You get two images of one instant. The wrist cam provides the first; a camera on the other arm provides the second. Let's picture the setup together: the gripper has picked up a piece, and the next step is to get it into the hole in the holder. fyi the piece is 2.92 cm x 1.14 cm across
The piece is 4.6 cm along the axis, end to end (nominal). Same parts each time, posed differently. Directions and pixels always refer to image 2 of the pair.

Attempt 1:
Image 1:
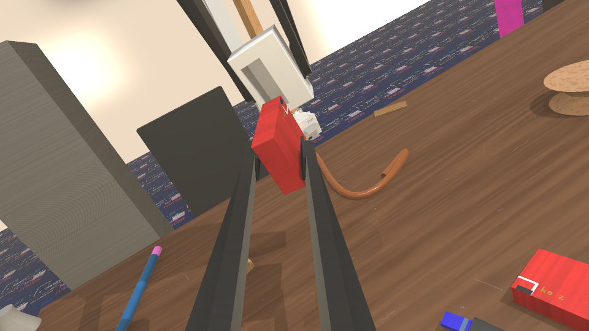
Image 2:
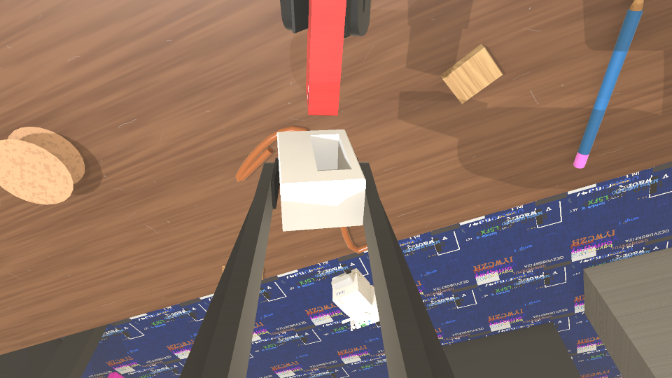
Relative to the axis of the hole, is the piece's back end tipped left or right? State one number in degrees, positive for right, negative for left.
2

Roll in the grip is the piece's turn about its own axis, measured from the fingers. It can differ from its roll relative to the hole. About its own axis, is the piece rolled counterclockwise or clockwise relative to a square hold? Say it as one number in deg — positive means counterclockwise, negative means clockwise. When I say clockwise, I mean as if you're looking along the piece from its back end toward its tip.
30

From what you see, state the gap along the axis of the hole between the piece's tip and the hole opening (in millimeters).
13.0

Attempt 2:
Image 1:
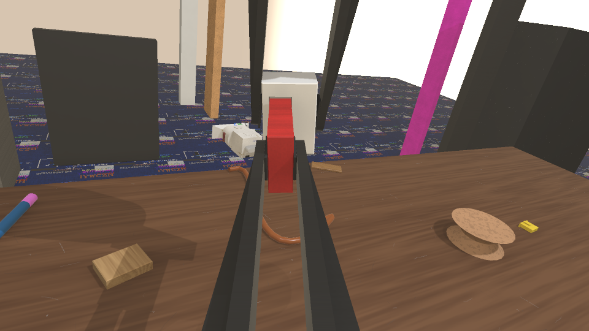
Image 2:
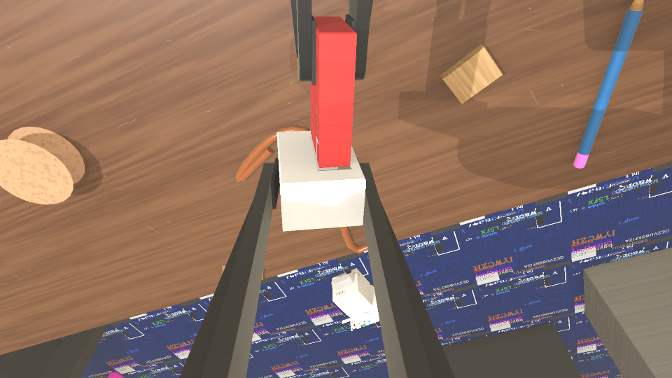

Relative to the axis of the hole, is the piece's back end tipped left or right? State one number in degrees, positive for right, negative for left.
0

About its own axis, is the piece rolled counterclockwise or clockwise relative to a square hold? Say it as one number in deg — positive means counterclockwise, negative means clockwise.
0

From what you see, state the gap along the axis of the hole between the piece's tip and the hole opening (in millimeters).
0.7
